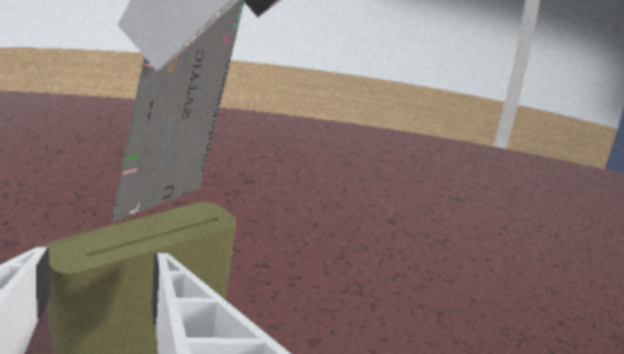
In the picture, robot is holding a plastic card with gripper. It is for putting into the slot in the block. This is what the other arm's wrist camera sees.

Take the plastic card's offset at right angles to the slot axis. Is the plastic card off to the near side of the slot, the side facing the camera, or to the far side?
near

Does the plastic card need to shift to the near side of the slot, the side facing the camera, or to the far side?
far

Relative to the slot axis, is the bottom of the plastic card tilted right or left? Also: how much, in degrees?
left, 10°

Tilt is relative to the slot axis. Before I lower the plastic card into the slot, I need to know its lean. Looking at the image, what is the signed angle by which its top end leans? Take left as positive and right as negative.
-10°

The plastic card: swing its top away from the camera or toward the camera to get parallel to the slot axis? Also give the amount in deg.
toward, 7°

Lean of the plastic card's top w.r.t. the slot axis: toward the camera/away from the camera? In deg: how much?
away, 7°

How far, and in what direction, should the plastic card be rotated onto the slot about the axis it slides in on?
25 degrees clockwise
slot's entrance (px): x=155, y=236
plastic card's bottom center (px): x=160, y=203
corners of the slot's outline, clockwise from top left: x=86, y=253, x=215, y=217, x=218, y=220, x=88, y=256
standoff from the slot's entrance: 14.6 mm
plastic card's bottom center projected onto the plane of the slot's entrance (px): x=158, y=239
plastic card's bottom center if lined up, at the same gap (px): x=157, y=200
